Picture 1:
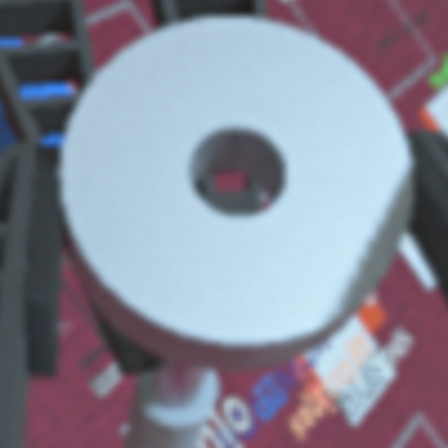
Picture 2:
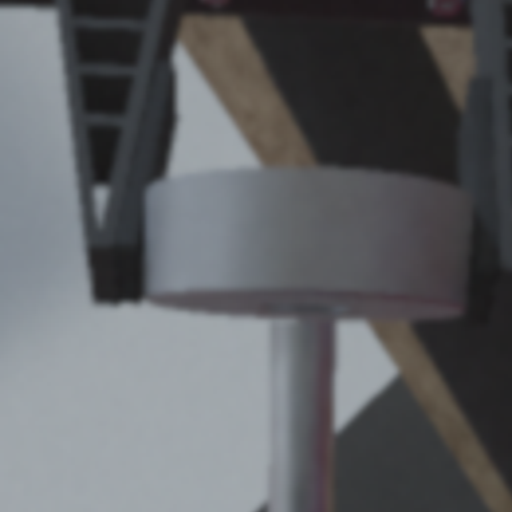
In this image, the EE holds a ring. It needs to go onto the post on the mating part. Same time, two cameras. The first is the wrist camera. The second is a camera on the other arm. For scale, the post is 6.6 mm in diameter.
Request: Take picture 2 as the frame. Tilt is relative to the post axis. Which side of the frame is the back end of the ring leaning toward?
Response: Right
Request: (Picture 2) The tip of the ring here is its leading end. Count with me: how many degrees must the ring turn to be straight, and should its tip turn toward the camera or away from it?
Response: 3.8 degrees, away from the camera.
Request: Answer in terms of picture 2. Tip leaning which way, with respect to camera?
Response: Toward the camera.
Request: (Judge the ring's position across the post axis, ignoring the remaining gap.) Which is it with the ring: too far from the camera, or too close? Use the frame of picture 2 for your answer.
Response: Too close to the camera, 0.8 mm.
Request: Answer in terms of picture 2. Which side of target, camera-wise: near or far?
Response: Near.
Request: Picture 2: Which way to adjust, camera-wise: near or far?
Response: Far.
